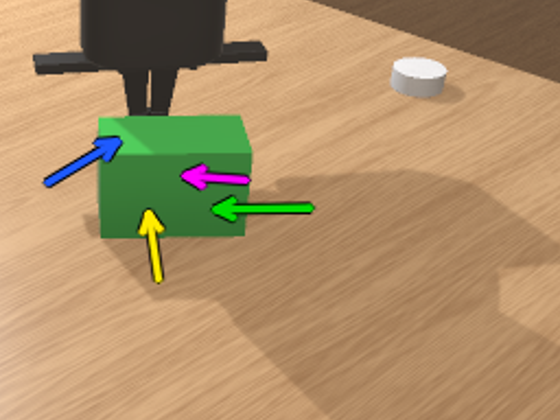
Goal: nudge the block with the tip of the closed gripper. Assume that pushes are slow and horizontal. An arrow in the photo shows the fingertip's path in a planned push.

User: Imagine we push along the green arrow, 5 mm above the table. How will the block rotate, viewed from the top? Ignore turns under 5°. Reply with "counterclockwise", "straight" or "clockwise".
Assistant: straight
